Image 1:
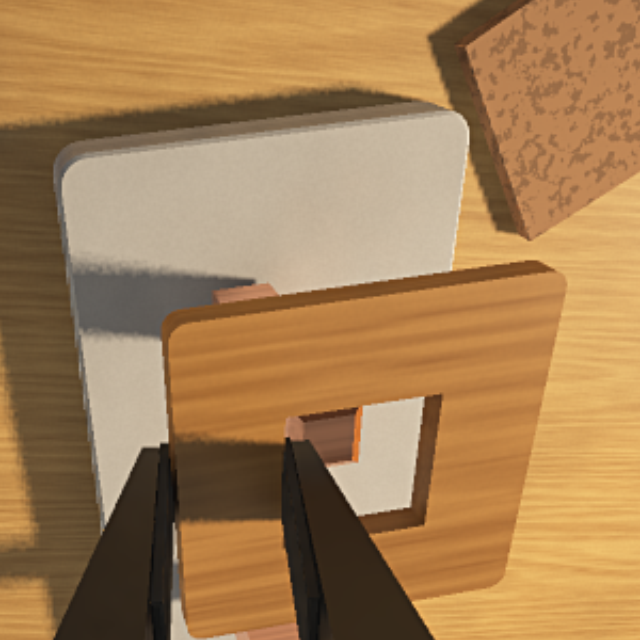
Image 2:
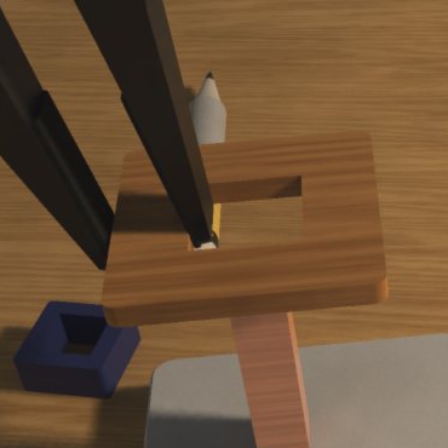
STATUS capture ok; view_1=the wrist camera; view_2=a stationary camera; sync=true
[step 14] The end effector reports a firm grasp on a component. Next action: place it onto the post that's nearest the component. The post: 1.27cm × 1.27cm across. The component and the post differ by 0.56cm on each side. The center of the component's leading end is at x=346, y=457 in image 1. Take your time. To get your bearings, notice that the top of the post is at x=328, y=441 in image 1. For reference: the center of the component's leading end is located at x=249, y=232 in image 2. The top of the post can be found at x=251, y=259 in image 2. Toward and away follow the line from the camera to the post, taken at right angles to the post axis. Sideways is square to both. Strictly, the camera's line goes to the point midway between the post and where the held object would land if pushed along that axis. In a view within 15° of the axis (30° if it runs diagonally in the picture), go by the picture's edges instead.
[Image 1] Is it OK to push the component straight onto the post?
Yes. It's lined up and straight, so push it straight on.
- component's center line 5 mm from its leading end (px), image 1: x=358, y=473
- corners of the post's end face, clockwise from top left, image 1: x=303, y=422, x=355, y=414, x=352, y=460, x=302, y=468
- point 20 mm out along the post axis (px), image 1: x=374, y=508
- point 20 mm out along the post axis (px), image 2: x=237, y=183
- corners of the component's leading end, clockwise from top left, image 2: x=129, y=171, x=372, y=149, x=389, y=303, x=105, y=330
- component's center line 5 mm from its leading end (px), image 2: x=246, y=213
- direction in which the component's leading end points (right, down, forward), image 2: [0.04, 0.73, 0.68]
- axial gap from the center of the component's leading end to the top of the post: 6.6 mm
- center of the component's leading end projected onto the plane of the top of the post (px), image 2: x=254, y=256
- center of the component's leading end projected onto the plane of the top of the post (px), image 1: x=332, y=436
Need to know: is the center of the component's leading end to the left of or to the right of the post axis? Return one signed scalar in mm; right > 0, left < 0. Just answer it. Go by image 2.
0.7
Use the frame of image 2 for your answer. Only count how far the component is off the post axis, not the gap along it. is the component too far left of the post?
no
